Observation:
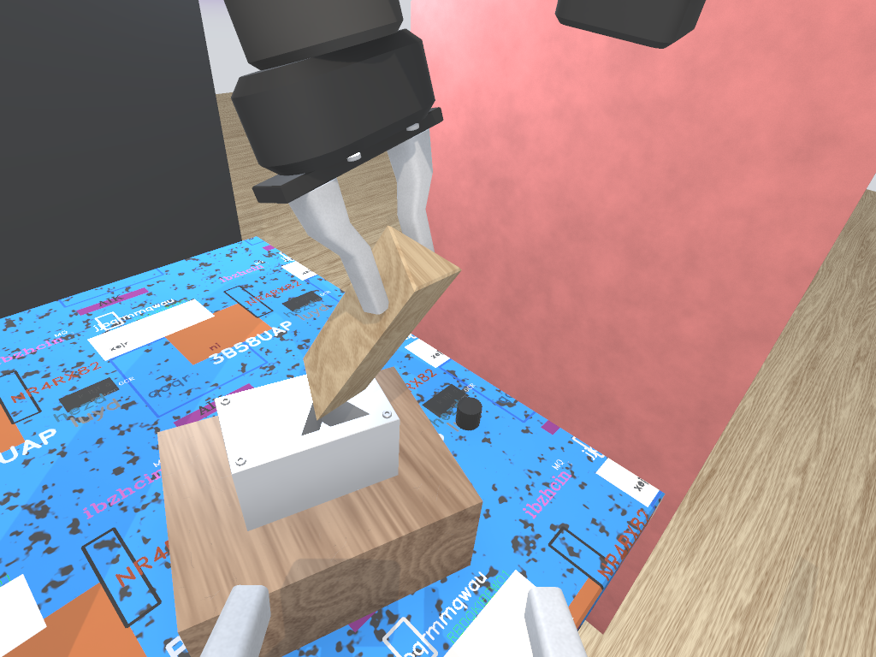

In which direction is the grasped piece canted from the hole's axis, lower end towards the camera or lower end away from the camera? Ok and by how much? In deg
away, 13°
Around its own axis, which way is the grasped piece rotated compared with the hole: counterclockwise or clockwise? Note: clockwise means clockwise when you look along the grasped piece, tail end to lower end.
counterclockwise
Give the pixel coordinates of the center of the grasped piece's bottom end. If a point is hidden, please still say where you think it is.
(328, 389)
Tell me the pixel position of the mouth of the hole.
(330, 411)
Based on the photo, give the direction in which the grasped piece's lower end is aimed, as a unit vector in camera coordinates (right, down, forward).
[-0.53, 0.62, 0.59]
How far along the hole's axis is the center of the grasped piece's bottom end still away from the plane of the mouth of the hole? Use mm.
16.4 mm
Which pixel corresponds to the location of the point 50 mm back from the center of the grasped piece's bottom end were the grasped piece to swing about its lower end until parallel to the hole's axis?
(321, 314)
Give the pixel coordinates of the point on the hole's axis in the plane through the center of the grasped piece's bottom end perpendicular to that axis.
(328, 389)
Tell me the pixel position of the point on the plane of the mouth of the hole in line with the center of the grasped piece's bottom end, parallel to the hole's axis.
(330, 411)
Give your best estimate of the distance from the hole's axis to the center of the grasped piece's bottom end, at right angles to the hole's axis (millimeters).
0.0 mm
